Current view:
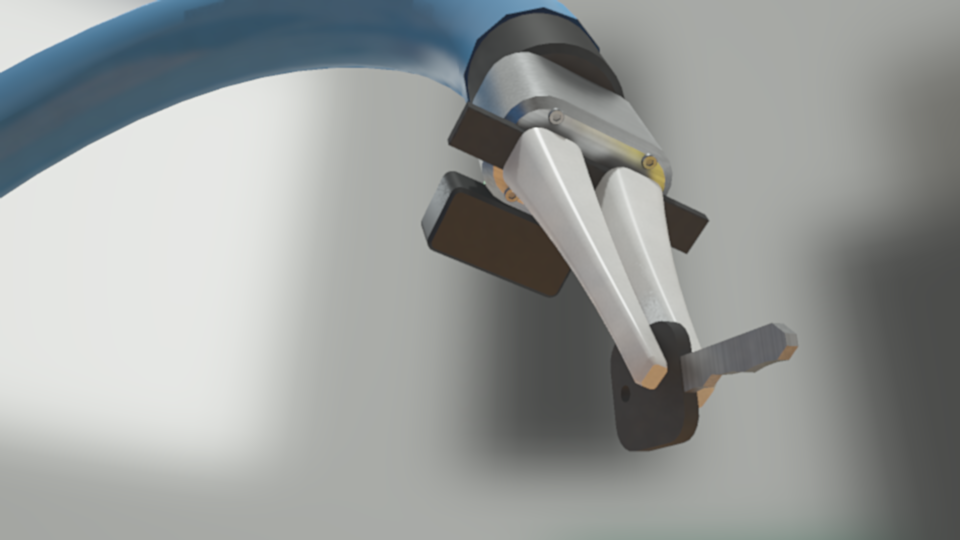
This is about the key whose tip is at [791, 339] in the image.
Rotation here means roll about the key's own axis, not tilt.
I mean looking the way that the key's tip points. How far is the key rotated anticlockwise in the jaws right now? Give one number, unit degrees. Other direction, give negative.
-18.4

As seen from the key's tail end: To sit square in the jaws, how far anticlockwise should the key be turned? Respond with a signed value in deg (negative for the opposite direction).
18.4

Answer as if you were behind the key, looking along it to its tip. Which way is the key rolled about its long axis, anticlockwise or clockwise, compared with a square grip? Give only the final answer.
clockwise

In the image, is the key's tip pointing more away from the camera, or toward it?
toward

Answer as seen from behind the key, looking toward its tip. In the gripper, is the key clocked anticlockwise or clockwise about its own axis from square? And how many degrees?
clockwise, 18.4°
